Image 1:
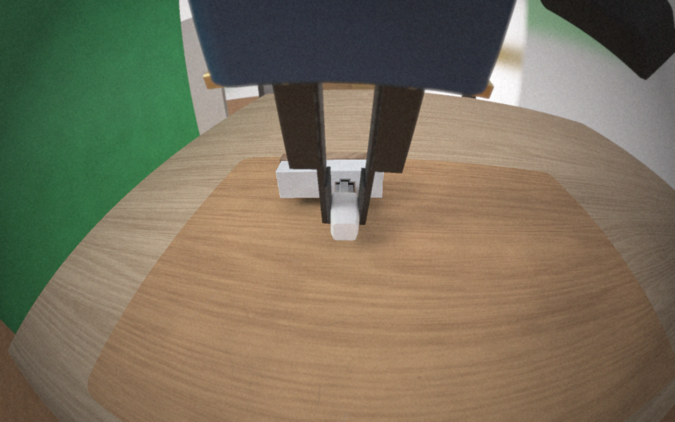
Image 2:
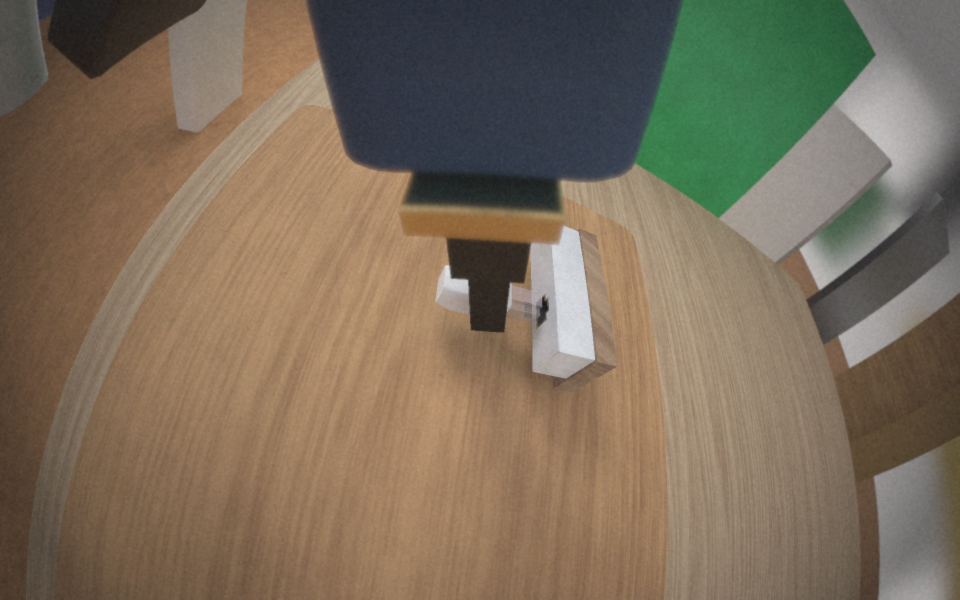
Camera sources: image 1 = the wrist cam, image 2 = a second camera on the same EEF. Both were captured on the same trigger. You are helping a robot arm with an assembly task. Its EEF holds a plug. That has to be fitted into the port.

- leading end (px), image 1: x=343, y=188
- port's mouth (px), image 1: x=345, y=187
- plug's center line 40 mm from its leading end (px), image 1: x=344, y=228
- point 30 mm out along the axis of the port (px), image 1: x=343, y=214
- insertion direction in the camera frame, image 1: [0.04, -0.59, 0.81]
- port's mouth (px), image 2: x=541, y=311
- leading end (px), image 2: x=536, y=307
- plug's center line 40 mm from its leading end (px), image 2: x=447, y=285
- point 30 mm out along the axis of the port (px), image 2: x=477, y=292
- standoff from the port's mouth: 2.7 mm
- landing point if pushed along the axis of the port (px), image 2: x=541, y=309
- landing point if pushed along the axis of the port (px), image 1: x=343, y=186
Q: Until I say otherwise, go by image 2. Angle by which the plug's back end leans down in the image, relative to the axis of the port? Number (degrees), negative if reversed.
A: 2
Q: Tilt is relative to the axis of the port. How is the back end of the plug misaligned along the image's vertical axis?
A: Tilted down
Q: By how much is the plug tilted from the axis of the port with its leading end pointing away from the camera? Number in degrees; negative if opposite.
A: 1
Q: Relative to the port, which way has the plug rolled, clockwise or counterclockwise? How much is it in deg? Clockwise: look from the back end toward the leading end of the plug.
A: clockwise, 3°
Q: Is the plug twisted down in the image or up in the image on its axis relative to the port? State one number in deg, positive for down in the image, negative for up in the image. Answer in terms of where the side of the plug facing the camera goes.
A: 3
